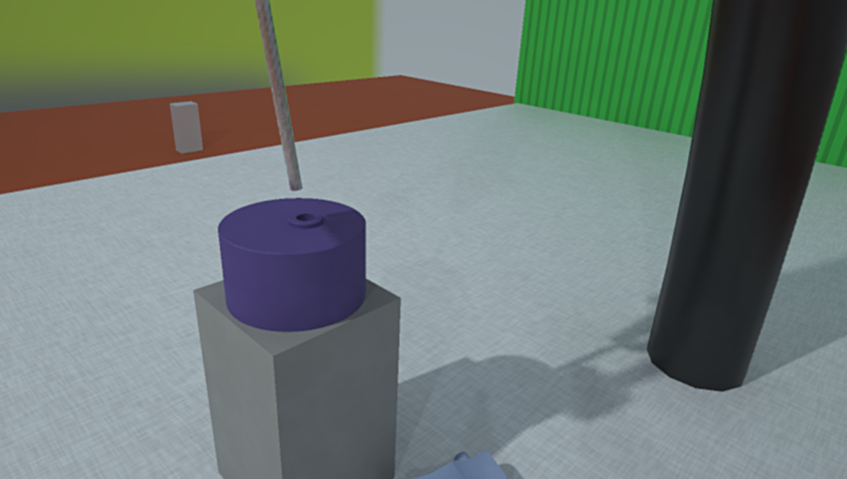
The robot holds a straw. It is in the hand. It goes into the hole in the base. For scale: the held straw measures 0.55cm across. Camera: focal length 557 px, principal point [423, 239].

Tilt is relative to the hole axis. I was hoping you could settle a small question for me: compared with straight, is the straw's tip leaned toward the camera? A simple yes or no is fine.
No
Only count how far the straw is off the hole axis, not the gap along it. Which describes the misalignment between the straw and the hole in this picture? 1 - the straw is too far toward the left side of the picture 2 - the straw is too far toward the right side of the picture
1
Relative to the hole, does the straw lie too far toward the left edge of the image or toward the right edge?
It lies too far toward the left edge.
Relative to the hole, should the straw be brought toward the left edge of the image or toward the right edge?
It should be brought toward the right edge.
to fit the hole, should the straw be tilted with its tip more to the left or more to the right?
left
